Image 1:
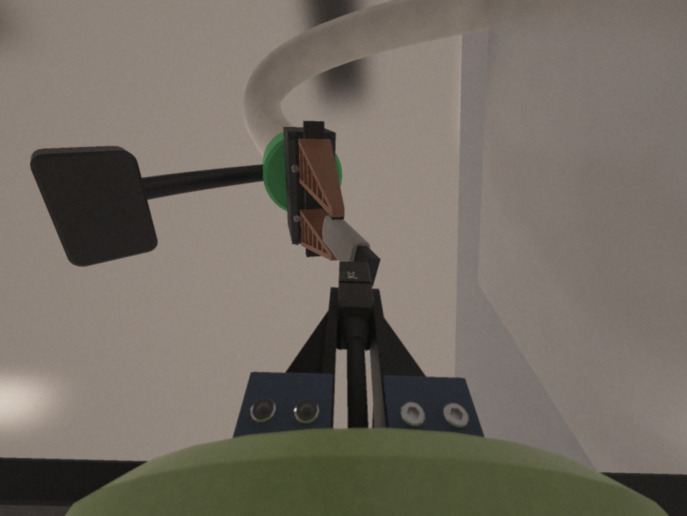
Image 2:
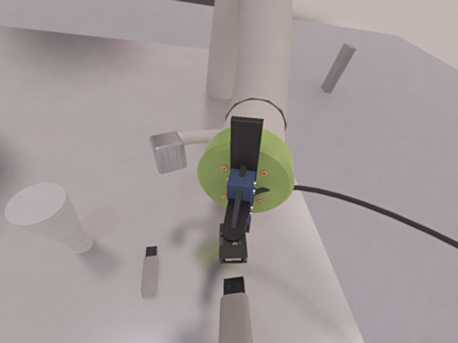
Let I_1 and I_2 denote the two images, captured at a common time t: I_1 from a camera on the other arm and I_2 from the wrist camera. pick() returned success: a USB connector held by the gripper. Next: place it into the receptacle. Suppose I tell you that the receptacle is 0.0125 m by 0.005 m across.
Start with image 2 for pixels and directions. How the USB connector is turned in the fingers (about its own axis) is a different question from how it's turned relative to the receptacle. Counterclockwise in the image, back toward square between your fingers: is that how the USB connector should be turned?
No

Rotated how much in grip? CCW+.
+11°

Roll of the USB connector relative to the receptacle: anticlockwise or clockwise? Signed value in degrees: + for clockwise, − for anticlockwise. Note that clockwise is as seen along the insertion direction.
-11

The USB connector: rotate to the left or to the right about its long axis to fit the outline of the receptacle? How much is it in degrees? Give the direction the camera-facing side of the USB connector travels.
11° right

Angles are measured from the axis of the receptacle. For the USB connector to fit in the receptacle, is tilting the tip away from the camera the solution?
No

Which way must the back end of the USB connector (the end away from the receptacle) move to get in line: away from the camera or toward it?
Away from the camera

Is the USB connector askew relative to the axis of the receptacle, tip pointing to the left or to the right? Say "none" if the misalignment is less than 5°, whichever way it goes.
none

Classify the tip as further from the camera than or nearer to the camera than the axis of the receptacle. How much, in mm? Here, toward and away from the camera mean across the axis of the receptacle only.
7.2 mm further

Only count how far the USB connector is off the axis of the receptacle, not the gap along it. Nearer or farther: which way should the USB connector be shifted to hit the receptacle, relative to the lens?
Nearer
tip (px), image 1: (371, 273)
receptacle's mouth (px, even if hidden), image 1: (352, 283)
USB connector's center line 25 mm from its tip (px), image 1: (347, 246)
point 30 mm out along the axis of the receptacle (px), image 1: (351, 248)
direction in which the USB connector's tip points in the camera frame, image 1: [0.35, 0.43, -0.83]
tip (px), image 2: (234, 279)
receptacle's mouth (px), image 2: (233, 260)
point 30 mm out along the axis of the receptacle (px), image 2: (235, 320)
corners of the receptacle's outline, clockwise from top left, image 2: (222, 258), (243, 258), (243, 262), (223, 262)
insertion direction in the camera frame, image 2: [-0.02, -0.67, 0.74]
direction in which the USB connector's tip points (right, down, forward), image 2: [0.00, -0.36, 0.93]
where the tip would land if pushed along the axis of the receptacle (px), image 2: (233, 265)
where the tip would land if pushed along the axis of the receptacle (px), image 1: (373, 285)
